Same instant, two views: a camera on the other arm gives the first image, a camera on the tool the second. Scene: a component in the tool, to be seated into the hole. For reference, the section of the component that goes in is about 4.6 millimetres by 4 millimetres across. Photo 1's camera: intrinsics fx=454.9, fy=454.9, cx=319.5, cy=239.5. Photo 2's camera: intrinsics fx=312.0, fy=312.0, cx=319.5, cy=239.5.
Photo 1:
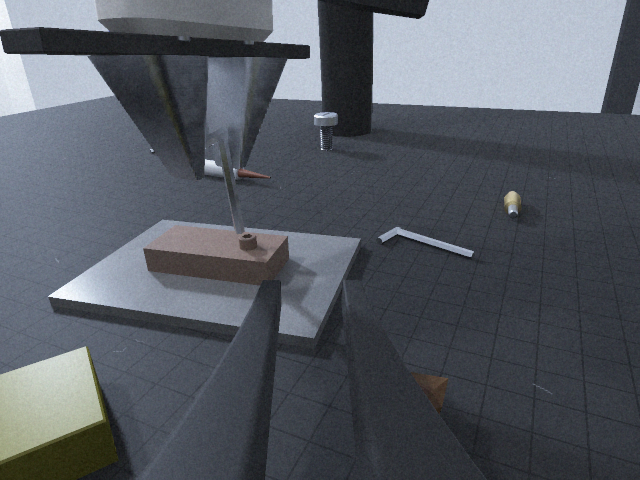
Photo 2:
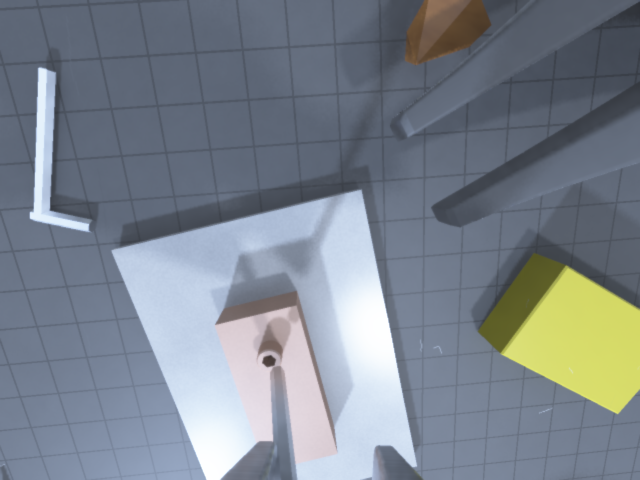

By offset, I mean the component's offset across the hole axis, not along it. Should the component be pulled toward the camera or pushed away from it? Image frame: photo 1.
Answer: pushed
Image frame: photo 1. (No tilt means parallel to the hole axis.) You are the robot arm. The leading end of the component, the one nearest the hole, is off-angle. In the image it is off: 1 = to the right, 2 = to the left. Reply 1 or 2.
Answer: 1
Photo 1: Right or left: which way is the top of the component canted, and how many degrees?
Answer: Left, 4 degrees
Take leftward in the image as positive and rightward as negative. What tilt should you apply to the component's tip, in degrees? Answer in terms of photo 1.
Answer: 4°
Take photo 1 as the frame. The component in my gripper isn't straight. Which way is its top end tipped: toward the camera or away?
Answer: Toward the camera.
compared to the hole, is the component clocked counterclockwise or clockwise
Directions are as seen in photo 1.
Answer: clockwise
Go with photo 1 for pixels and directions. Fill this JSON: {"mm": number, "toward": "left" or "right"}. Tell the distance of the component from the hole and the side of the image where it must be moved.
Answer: {"mm": 3.1, "toward": "right"}
